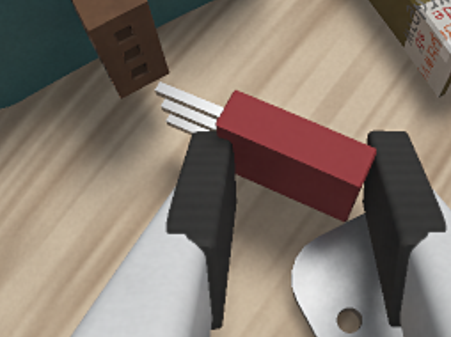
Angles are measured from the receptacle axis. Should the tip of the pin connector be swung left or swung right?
It should be swung right.

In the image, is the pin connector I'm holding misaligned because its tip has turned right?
No

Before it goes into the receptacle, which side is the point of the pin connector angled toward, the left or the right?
It's angled toward the left.

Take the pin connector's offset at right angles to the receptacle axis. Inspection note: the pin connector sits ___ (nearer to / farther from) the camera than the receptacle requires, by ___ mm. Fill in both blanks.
Farther from, 6.2 mm

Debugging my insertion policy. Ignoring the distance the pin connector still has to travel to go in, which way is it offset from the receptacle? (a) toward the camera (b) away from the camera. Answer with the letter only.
b

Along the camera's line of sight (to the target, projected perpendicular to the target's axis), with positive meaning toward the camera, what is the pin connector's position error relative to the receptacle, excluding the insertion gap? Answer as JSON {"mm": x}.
{"mm": -6.2}

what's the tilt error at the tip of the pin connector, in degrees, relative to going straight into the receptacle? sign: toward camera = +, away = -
+5°

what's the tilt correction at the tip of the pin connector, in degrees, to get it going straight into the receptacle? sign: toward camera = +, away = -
-5°

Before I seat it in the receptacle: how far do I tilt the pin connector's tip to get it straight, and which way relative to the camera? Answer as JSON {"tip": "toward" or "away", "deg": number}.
{"tip": "away", "deg": 5}
